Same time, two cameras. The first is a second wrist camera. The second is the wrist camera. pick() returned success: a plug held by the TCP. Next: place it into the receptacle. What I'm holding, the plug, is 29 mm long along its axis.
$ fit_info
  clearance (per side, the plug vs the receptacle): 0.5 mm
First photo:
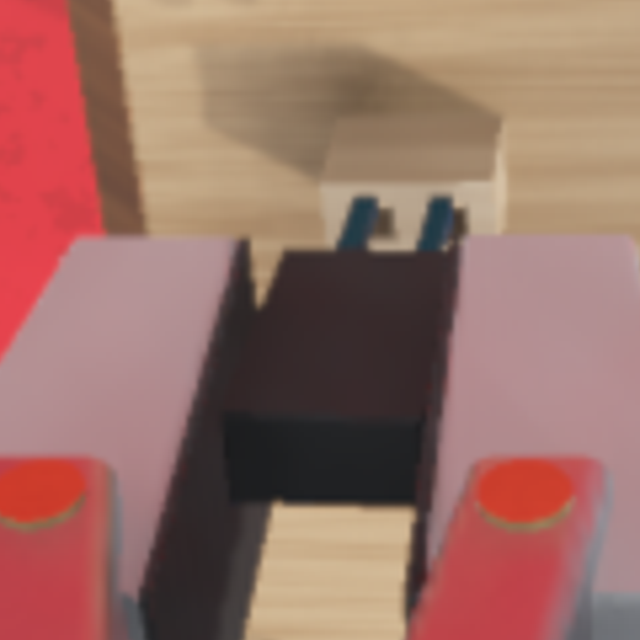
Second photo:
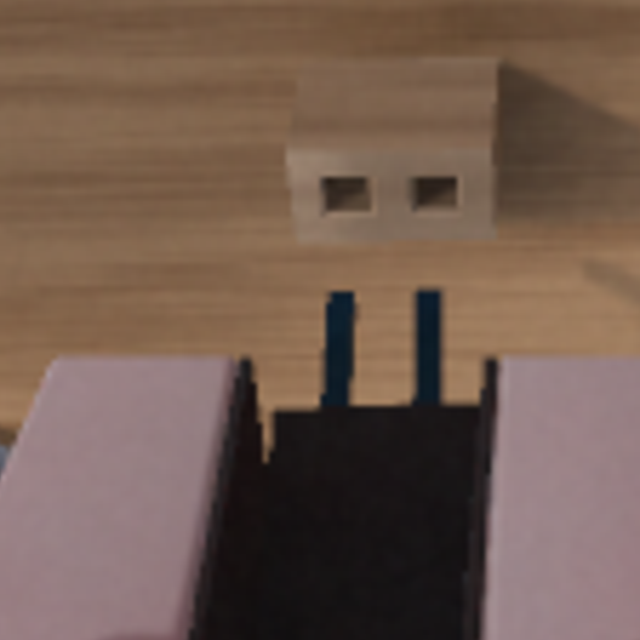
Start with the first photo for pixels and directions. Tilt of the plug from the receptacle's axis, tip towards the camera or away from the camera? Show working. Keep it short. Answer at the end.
If it were straight, the plug would be seen about 33° from end-on
It's seen about 30° from end-on
Its rear end leans 33 - 30 = 3° towards the camera, so its tip points away from the camera
Answer: away
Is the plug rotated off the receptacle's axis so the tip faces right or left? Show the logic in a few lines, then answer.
Tip at [404, 204]
20 mm back along its center line: [352, 371]
If it were straight, that would be at [368, 391]
The difference has a component of 19.4 px left
At about 17.27 px/mm, that's 19.4 / 17.27 = 1.1 mm
Its rear end leans asin(1.1 / 20) = 3° that way, so its tip points right
Answer: right
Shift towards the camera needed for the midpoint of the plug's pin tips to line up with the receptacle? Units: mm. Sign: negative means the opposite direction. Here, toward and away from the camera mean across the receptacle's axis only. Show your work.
The first photo: tip at [404, 204], receptacle at [410, 224]
The second photo: tip at [385, 298], receptacle at [392, 196]
Let g be the gap along the axis, d the offset away from the first photo's camera, and s the offset to the right in the first photo
s ≈ -0.6 mm
In the first photo it looks -1.2 mm out along the axis: 0.56 g + 0.83 d = -1.2
In the second photo it looks 5.9 mm out along the axis: 0.63 g - 0.78 d - 0.05 s = 5.9
Solving: g = 4.1 mm, d = -4.2 mm
Answer: -4.2
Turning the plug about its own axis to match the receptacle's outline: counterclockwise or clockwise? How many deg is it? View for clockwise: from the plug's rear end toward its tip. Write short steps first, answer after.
Across its tip, its midline runs from [355, 203] to [453, 205]
Matched to the receptacle, that would run from [355, 203] to [453, 205]
So it's rolled about 0°
Answer: 0°
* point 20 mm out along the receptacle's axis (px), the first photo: [376, 405]
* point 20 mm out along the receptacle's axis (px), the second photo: [363, 439]
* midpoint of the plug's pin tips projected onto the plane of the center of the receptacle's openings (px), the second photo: [391, 252]
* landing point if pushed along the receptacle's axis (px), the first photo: [410, 171]
